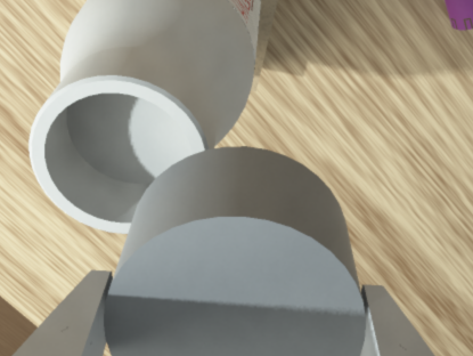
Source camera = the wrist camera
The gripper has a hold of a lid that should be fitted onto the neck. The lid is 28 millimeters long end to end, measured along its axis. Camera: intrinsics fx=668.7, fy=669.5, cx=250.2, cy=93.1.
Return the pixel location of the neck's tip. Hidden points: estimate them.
x=118, y=161

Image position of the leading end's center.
x=239, y=243

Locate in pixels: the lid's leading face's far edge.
x=214, y=327

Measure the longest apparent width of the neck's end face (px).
177 px

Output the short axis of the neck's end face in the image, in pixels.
149 px

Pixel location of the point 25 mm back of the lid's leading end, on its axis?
x=235, y=319

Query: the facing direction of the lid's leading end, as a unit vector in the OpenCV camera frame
[0.02, -0.36, 0.93]

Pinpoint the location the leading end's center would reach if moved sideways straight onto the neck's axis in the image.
x=106, y=189

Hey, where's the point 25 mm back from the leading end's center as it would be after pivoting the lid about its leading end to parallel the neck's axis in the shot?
x=231, y=325

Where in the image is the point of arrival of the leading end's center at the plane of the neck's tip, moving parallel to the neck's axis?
x=242, y=212

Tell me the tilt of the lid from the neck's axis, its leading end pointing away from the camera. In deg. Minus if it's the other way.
3.6

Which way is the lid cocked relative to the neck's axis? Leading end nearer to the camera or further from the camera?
further

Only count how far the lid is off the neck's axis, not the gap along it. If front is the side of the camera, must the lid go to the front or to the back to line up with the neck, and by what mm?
To the front, 5.9 mm.

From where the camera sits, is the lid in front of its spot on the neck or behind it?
behind
